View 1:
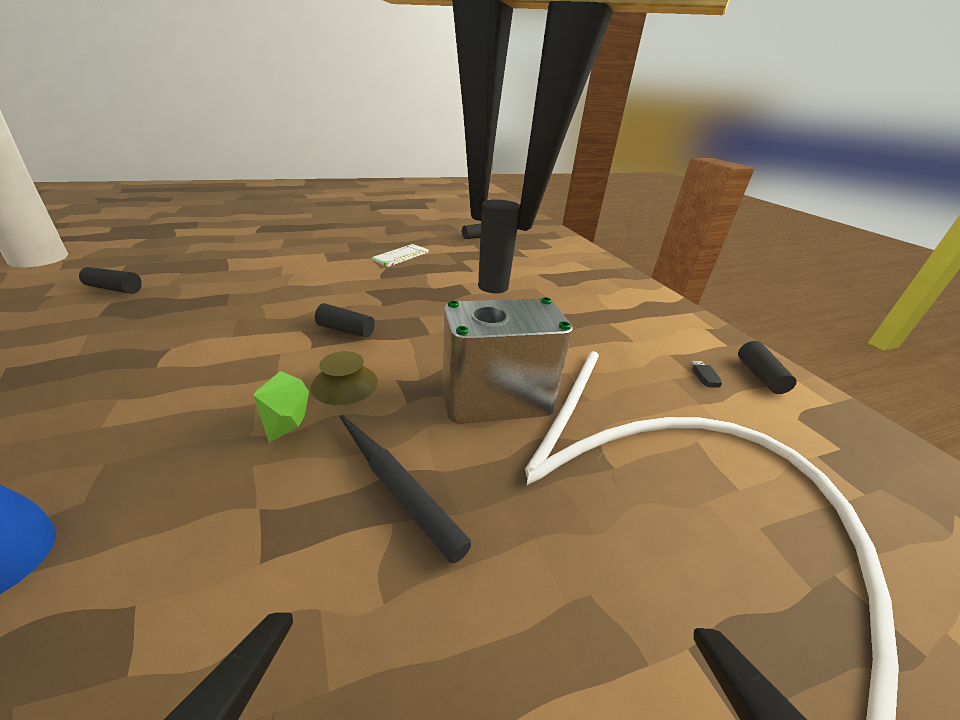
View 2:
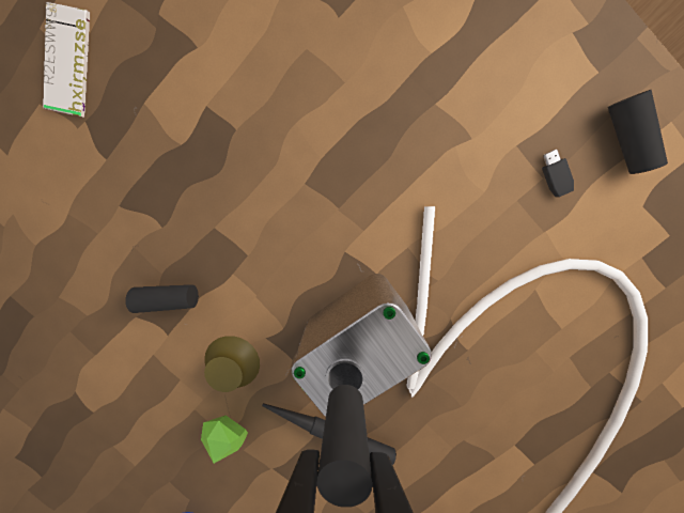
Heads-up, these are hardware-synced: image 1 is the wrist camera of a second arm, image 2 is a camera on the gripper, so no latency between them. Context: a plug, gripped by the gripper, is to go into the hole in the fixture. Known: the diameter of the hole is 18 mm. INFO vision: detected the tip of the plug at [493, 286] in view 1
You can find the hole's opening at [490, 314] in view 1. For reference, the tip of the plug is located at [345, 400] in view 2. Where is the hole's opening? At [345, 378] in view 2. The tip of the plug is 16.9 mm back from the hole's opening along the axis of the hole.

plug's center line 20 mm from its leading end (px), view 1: [496, 249]
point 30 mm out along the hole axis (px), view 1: [495, 262]
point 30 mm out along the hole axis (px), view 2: [344, 420]
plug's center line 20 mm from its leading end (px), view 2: [345, 433]
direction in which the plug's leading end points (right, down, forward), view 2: [0.06, -0.18, 0.98]
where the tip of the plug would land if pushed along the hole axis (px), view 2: [345, 379]
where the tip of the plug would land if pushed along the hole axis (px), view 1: [490, 314]
